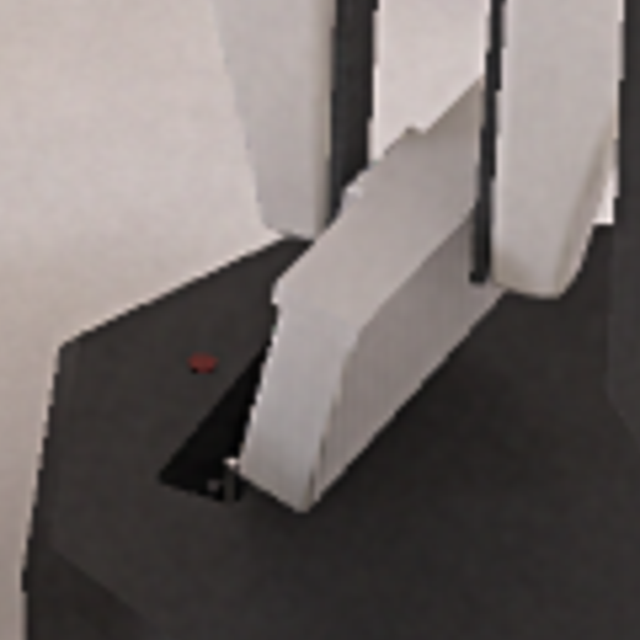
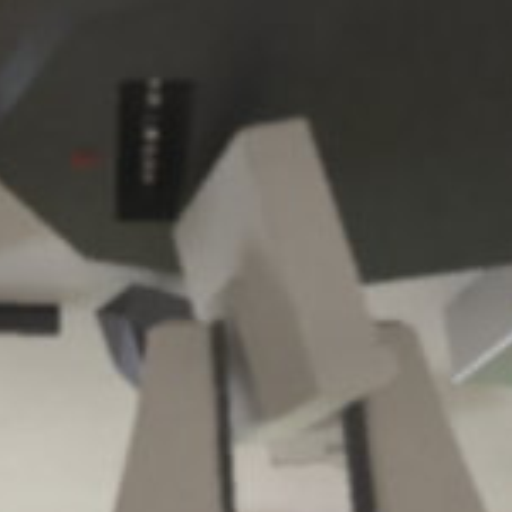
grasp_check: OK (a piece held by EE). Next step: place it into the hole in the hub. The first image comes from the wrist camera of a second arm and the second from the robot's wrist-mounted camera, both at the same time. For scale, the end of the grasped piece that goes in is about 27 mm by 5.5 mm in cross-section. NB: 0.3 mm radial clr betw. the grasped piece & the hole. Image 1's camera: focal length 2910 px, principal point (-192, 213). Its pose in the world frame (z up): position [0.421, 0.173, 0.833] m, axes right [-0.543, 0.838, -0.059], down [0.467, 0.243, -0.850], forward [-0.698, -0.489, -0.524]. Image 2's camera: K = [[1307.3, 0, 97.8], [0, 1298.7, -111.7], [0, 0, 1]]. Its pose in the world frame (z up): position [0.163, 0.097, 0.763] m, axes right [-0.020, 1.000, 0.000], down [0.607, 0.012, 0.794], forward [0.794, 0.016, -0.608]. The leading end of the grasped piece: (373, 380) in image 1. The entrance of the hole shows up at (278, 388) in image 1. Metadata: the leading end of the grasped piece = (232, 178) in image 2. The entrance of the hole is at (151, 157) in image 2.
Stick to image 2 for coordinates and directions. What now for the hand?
Tilt the piece's rear end 13° to the left and 10° toward the viewer, pivoting on its leading end. Twist it 7° anticlockwise, as seen from its rear end. Move the piece 6.7 mm to the left. Then guide it straight in.
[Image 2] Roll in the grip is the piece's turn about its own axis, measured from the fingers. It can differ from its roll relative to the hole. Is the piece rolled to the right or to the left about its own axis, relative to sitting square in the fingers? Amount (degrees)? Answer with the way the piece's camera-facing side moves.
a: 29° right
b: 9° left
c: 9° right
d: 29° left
c
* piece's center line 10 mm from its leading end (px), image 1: (403, 283)
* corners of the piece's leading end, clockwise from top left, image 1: (437, 256), (503, 294), (302, 516), (233, 473)
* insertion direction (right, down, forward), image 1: [0.06, 0.85, 0.52]
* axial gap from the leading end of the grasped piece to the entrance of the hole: 2.3 mm
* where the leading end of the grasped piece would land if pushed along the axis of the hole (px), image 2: (230, 153)
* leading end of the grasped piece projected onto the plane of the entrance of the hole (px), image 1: (371, 407)
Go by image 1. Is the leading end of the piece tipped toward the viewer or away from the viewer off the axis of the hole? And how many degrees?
13° away
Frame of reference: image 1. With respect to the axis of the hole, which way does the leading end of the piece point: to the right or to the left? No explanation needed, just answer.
left
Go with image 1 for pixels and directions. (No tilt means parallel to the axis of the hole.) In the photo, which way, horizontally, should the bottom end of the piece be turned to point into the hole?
Right
